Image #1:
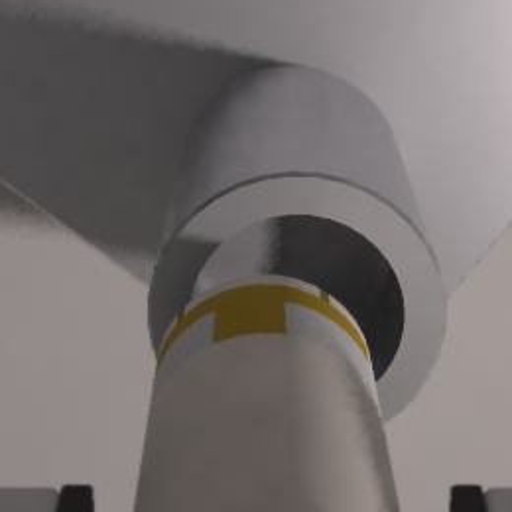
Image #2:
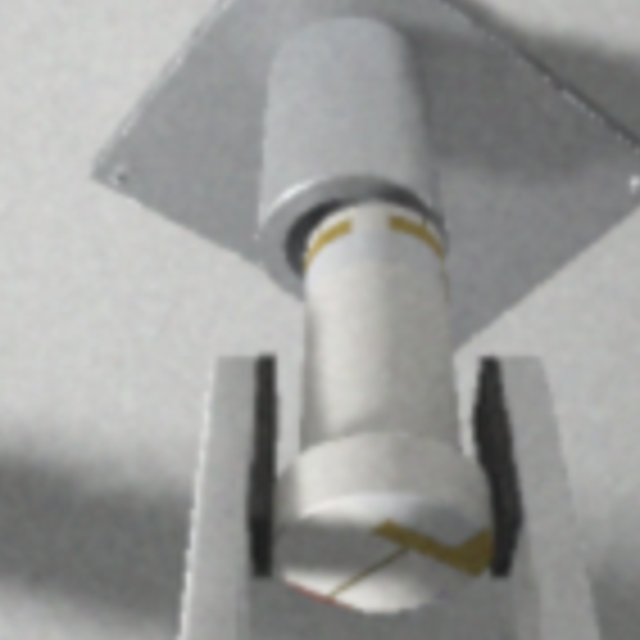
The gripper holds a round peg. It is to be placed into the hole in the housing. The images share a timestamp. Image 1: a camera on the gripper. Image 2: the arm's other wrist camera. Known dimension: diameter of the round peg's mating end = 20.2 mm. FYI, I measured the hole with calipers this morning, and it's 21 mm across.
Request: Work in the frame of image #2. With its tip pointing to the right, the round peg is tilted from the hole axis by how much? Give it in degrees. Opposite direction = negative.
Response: 1
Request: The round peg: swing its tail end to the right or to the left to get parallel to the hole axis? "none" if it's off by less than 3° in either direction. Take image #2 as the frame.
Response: none
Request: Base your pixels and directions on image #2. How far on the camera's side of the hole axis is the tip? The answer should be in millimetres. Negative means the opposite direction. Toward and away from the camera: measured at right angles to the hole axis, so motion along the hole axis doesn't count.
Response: 3.2
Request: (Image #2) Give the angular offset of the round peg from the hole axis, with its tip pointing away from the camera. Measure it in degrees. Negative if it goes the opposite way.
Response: 1
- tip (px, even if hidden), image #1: [263, 367]
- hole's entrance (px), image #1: [297, 316]
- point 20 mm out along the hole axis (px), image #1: [302, 418]
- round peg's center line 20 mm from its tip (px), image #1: [265, 487]
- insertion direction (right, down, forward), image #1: [0.00, -0.20, 0.98]
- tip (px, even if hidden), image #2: [375, 250]
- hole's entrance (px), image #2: [352, 248]
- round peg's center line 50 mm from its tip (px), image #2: [382, 535]
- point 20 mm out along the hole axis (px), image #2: [355, 344]
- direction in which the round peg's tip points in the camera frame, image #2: [0.03, -0.72, 0.70]
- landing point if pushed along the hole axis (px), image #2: [374, 232]
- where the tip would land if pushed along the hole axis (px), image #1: [263, 349]
